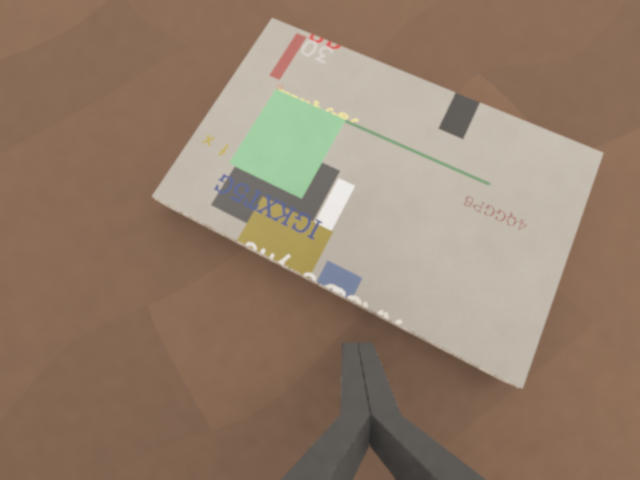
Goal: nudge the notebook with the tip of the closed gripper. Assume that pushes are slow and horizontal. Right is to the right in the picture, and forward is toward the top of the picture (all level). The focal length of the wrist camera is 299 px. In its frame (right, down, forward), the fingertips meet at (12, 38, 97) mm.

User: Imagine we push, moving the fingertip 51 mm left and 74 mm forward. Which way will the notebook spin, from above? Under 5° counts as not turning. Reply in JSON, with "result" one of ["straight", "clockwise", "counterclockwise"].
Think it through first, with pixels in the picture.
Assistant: The push goes from (357, 355) to (217, 149).
In the picture, it goes mostly up.
The center of mass is at (375, 181).
The push's line passes left of the center of mass.
Pushing up, left of the center of mass, turns it clockwise.
Answer: {"result": "clockwise"}

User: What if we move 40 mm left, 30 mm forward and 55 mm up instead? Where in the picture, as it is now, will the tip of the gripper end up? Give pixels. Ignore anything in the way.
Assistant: (153, 218)

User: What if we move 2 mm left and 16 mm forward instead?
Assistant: (351, 303)
